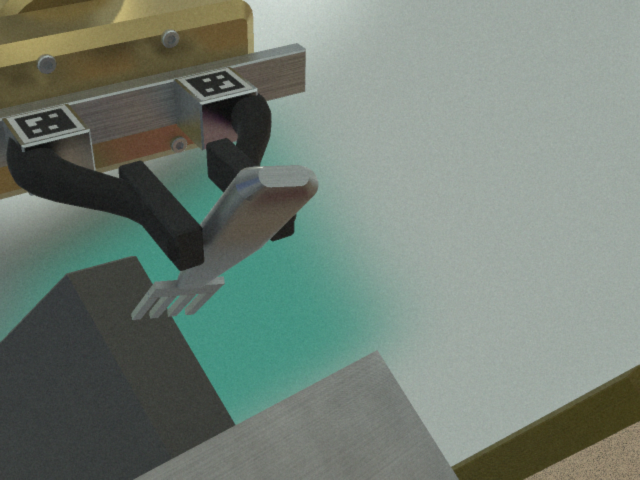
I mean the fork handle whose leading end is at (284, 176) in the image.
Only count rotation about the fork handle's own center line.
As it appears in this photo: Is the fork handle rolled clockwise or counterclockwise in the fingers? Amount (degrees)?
14° clockwise
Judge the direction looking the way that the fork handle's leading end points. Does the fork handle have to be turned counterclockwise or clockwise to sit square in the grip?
Clockwise
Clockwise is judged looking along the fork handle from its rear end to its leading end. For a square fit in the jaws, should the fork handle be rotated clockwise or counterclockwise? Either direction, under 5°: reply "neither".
Clockwise
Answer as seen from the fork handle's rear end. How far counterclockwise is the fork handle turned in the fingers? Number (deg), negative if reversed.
14
